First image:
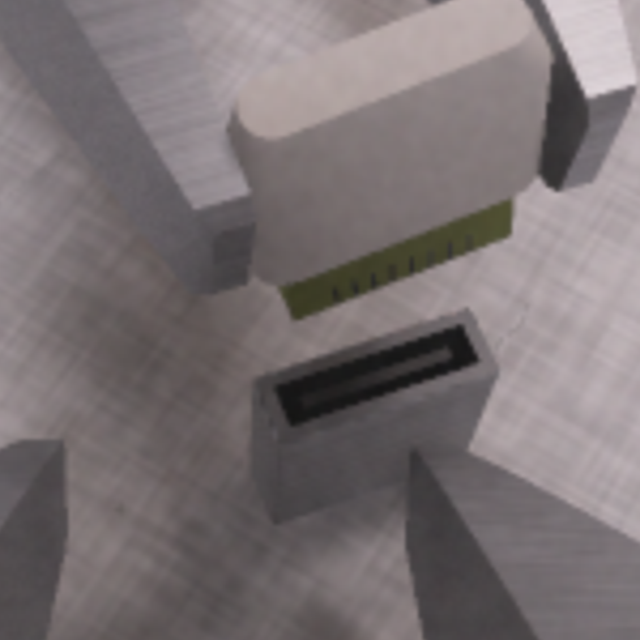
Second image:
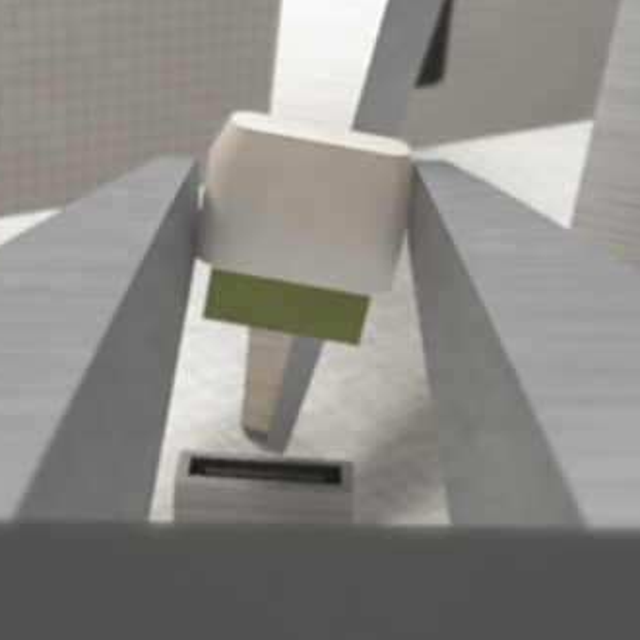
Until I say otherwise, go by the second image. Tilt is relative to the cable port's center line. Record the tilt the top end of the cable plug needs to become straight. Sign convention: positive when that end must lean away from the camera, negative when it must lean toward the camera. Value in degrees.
3°

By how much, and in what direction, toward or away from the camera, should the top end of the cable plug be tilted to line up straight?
3° away from the camera

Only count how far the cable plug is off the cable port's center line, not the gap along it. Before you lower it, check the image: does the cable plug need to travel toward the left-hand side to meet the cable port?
Yes

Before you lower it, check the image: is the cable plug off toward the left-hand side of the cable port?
No

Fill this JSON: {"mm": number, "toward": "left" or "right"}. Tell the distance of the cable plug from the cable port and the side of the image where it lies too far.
{"mm": 1, "toward": "right"}

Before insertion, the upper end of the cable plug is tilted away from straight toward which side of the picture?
Right

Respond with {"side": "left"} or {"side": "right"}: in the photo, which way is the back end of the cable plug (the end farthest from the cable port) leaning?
{"side": "right"}
